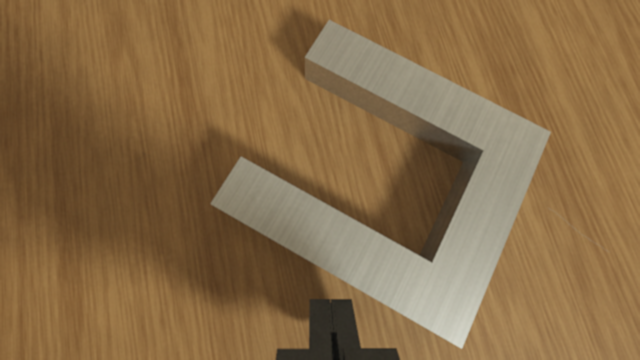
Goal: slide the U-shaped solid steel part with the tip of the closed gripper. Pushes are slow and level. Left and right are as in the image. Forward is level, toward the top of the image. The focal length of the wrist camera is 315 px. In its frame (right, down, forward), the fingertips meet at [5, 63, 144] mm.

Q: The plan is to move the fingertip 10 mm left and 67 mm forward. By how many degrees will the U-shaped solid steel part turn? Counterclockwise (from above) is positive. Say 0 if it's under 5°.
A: -28

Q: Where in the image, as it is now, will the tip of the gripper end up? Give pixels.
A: [309, 176]

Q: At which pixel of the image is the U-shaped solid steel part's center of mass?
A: [400, 180]

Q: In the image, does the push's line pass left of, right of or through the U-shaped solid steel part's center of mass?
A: Left of it

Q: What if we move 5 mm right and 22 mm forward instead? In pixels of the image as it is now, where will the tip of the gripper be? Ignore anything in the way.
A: [340, 267]
